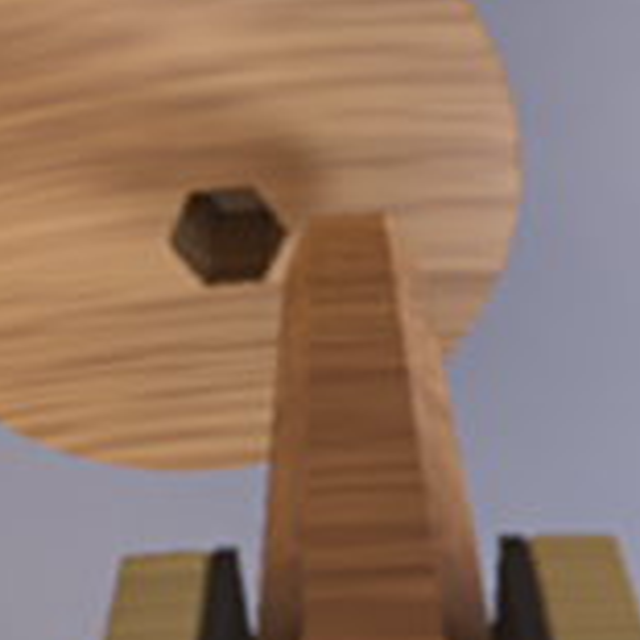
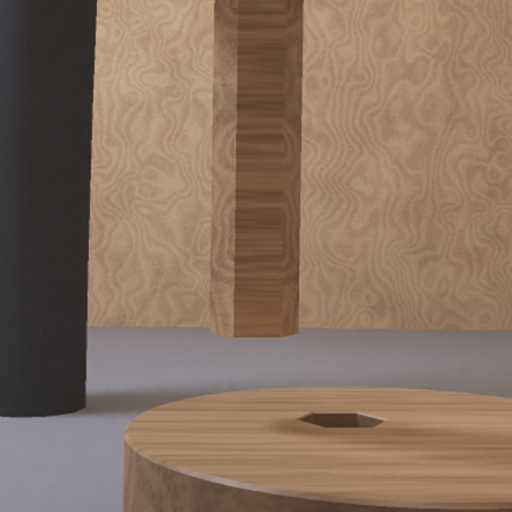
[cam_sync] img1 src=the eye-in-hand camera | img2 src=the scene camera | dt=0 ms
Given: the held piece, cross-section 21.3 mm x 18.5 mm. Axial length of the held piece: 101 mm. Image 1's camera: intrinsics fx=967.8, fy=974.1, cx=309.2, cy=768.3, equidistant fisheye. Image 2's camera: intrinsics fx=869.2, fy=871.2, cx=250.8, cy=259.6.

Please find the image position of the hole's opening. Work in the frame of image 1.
(227, 237)
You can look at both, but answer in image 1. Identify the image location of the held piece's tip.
(352, 267)
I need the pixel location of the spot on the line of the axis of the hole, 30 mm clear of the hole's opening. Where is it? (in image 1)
(210, 307)
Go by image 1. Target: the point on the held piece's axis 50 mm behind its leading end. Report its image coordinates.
(362, 433)
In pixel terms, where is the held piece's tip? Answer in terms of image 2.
(254, 333)
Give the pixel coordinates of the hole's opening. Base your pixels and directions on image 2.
(341, 419)
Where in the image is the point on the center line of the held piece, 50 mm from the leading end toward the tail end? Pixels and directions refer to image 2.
(257, 123)
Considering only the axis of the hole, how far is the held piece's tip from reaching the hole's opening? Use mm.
21 mm
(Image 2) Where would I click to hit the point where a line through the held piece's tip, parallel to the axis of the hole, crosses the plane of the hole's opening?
(252, 419)
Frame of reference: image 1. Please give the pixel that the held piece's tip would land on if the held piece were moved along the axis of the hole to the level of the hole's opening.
(350, 224)
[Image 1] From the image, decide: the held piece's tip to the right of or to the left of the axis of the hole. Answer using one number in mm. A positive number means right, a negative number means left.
21
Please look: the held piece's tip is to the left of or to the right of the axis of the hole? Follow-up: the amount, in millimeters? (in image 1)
right, 21 mm
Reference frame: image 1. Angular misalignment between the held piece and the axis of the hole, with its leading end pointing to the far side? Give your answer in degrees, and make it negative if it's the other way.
0.1
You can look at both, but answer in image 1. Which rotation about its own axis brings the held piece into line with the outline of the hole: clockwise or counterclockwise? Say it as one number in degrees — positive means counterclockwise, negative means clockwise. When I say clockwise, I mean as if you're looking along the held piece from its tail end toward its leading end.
0.0
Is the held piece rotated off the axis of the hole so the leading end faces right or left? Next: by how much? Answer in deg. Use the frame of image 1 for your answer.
left, 0.1°
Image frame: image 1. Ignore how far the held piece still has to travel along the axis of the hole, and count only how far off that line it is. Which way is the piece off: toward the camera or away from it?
Toward the camera, 5 mm.
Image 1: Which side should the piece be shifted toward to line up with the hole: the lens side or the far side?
the far side
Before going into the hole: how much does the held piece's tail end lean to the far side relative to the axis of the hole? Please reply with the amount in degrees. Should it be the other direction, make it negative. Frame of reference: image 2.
-0.1
